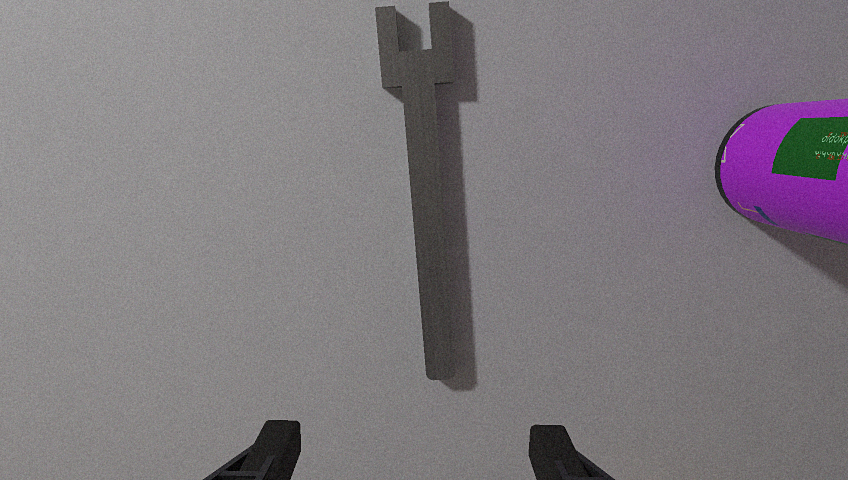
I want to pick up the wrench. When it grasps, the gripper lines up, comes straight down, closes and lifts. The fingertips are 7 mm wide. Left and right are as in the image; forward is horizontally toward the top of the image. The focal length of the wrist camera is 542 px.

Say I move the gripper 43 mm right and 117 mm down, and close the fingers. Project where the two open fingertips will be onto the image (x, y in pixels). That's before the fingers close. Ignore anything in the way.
(447, 298) and (571, 300)

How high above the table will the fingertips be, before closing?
6 mm

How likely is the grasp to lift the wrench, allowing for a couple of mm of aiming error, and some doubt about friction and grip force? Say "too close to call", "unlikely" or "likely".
unlikely

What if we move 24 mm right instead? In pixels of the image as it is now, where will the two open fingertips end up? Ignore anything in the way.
(396, 436) and (623, 440)

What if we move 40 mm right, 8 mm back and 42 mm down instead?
(450, 389) and (623, 392)
